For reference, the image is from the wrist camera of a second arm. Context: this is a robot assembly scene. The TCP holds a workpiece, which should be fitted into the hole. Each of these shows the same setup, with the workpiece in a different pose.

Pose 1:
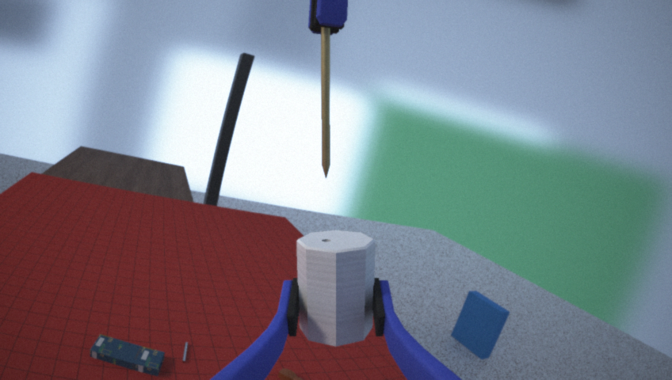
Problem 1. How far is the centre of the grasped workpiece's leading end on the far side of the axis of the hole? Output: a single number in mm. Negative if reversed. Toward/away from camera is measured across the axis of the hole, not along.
-0.1

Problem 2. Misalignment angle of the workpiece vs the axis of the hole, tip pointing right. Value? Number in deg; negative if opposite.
0

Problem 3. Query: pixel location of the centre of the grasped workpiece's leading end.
(326, 178)

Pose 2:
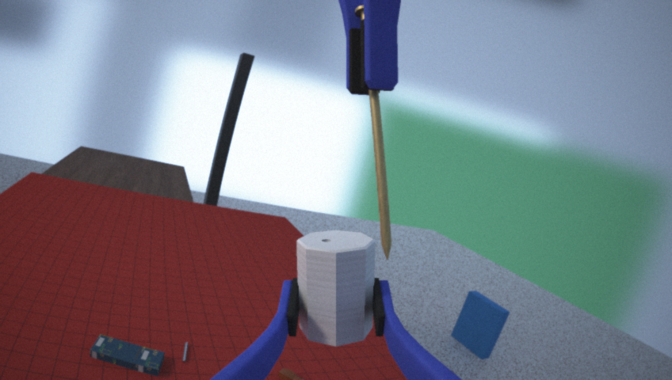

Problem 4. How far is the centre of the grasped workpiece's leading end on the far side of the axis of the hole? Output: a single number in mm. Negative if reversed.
-20.8

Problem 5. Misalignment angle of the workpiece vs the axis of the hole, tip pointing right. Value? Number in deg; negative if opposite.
4

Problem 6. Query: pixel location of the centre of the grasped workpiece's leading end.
(387, 259)

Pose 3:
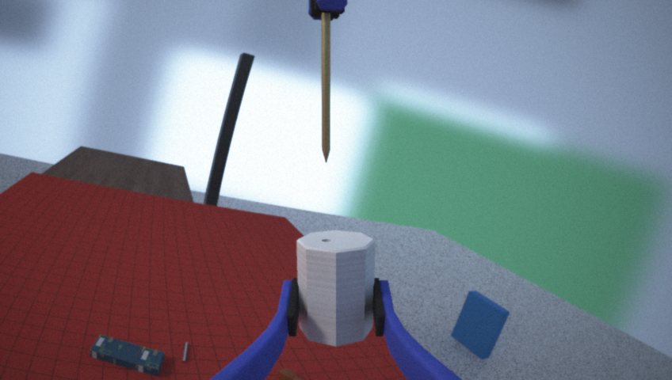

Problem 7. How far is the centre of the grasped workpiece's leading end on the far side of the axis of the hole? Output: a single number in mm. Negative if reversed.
-0.1

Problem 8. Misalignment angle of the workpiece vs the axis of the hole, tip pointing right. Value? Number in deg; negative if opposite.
0

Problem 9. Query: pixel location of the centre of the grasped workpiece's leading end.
(326, 163)

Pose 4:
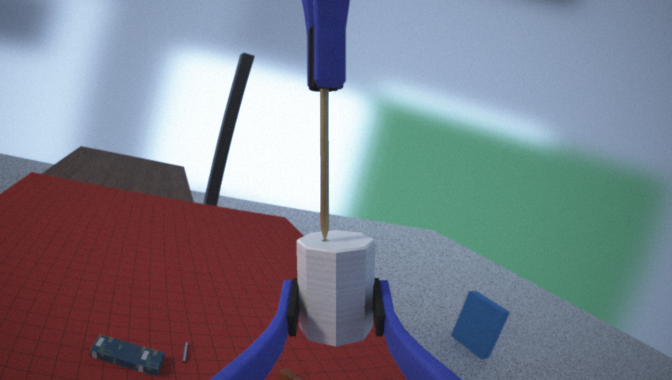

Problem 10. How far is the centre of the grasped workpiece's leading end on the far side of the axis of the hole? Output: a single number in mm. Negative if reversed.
-1.1

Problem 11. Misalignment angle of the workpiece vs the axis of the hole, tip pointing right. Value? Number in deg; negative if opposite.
0

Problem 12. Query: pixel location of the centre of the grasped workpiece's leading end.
(324, 240)

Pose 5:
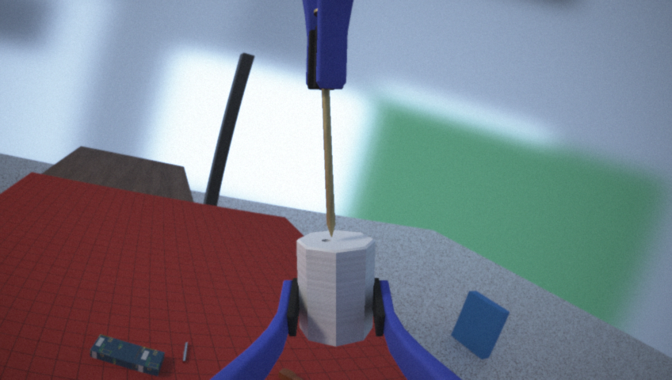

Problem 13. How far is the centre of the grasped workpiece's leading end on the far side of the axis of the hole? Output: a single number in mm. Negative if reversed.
-1.1

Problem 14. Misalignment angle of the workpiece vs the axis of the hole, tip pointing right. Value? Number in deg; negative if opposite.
2

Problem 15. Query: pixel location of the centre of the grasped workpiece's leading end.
(331, 236)

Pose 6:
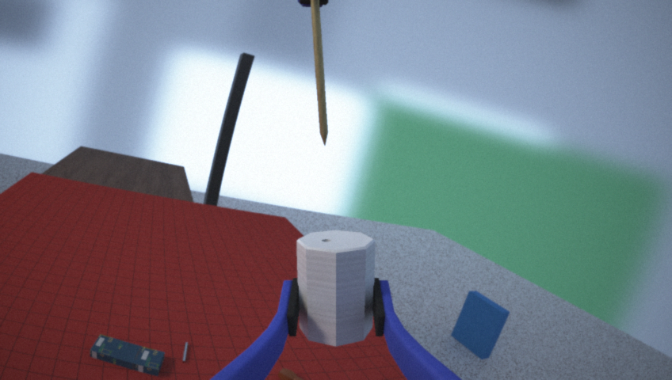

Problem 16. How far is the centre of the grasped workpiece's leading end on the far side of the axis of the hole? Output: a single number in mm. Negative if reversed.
1.6

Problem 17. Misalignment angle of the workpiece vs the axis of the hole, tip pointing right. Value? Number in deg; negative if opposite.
4

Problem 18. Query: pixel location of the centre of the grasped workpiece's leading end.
(324, 146)

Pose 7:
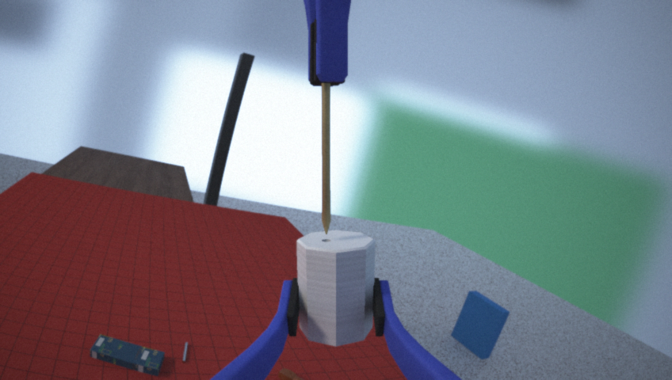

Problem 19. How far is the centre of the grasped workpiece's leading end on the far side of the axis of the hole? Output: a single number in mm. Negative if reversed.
0.0

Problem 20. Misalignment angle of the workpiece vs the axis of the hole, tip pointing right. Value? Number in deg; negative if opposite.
0

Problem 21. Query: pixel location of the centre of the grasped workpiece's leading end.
(326, 234)
